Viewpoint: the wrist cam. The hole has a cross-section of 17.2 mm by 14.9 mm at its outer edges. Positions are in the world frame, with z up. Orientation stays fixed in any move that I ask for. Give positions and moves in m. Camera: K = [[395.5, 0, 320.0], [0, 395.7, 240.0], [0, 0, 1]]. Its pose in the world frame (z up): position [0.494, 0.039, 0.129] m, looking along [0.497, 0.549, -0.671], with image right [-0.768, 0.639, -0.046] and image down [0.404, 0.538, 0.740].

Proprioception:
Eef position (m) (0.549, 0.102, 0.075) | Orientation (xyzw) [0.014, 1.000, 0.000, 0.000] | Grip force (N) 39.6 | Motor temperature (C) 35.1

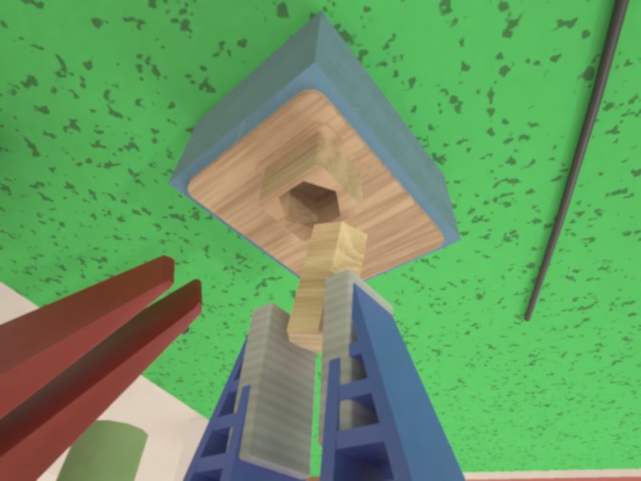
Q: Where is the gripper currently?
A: (0.549, 0.102, 0.075)
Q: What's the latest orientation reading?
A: [0.014, 1.000, 0.000, 0.000]
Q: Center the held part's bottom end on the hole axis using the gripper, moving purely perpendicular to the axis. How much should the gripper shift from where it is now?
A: (0.000, -0.012, 0.000)
